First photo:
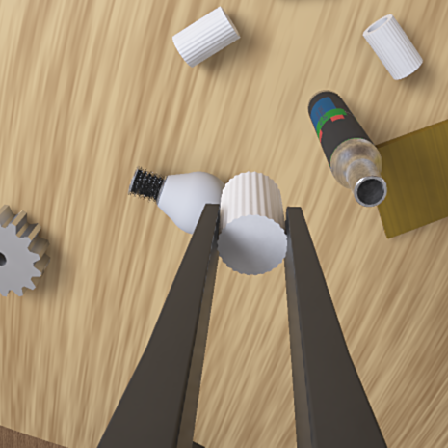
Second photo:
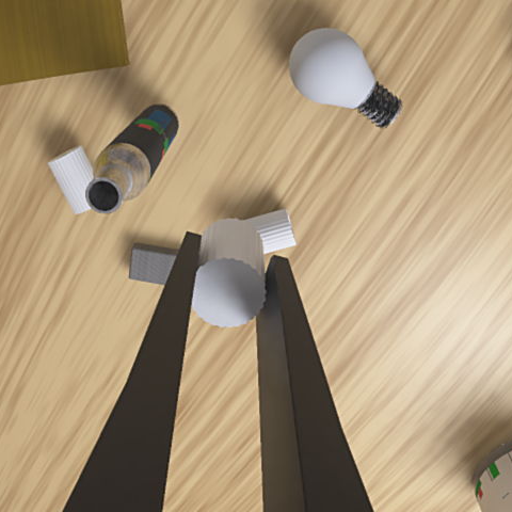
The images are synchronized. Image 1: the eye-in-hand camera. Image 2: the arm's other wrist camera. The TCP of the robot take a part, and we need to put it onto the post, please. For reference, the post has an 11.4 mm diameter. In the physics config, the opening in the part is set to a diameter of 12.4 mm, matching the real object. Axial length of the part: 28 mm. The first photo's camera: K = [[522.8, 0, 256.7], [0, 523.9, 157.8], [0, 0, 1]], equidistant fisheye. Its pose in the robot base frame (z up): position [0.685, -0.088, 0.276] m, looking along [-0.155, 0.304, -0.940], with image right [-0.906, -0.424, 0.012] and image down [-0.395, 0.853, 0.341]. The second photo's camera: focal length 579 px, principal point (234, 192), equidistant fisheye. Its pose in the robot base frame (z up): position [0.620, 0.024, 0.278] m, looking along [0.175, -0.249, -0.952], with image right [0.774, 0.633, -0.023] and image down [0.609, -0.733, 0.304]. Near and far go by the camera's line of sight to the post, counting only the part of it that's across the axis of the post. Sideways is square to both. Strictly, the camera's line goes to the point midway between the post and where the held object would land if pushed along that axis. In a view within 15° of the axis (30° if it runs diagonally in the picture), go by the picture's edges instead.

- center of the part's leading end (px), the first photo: (251, 199)
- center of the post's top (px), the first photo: (370, 191)
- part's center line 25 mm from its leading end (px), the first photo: (252, 240)
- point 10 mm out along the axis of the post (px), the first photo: (377, 204)
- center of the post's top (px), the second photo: (103, 196)
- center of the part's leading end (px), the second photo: (230, 248)
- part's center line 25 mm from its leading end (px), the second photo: (227, 288)
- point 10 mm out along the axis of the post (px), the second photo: (95, 207)
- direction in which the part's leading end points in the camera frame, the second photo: [0.03, -0.28, 0.96]
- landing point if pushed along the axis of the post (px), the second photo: (231, 235)
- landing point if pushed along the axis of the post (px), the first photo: (251, 186)
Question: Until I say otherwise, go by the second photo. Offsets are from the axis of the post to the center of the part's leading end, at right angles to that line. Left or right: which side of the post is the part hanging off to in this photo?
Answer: right
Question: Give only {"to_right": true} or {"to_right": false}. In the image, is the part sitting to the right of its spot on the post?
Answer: {"to_right": true}
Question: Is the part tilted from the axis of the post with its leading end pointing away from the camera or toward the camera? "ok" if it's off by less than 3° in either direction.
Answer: ok
